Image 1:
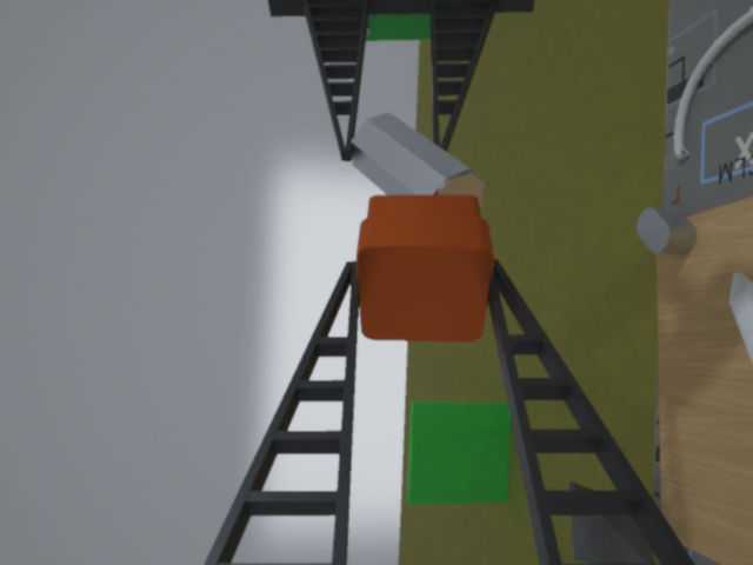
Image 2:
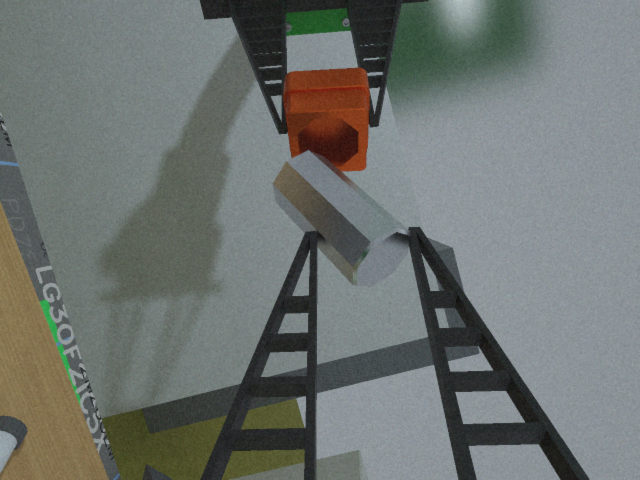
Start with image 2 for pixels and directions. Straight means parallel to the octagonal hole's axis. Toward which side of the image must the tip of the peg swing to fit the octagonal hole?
Right

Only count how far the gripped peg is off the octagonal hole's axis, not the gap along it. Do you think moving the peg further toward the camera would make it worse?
No

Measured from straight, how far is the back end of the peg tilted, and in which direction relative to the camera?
3.4°, toward the camera

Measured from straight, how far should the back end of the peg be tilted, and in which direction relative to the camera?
3.4°, away from the camera

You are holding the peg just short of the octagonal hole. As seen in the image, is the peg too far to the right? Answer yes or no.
No
